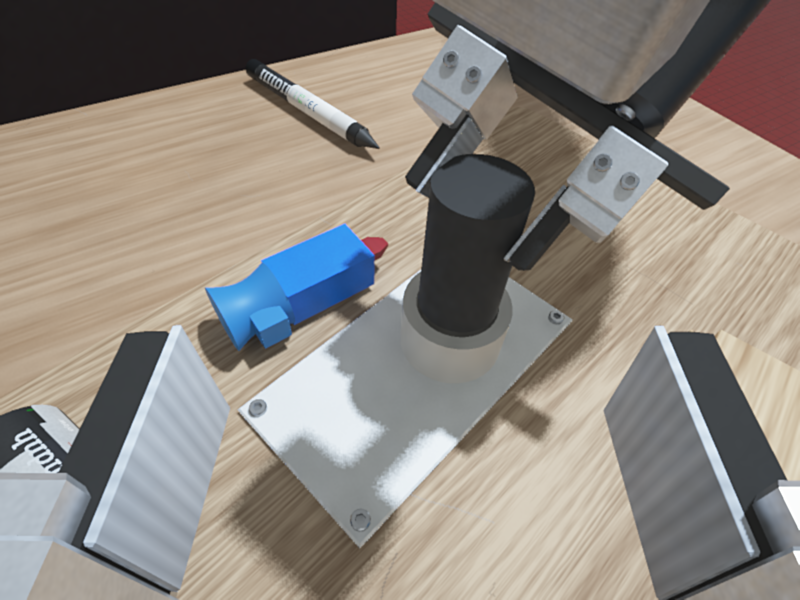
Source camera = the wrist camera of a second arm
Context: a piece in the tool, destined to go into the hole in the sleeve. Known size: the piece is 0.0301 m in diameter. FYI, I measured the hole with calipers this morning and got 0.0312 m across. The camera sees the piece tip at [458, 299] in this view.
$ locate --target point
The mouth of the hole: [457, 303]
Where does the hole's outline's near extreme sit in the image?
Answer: [450, 336]
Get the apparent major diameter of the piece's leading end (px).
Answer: 81 px
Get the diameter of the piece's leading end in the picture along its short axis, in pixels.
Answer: 62 px
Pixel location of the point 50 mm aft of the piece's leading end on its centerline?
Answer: [481, 192]
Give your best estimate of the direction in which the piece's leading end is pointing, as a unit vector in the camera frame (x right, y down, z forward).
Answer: [-0.04, 0.63, 0.78]
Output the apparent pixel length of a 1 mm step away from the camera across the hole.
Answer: 2.1
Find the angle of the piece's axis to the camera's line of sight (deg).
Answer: 40 degrees
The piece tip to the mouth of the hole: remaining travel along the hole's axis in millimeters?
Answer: 2.3 mm
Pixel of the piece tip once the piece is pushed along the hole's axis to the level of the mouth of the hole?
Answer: [457, 303]
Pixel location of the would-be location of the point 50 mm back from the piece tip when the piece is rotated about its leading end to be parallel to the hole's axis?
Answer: [480, 192]
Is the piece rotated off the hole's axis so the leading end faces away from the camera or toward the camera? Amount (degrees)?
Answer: 0 degrees
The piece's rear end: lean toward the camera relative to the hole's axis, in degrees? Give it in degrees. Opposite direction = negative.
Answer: 0
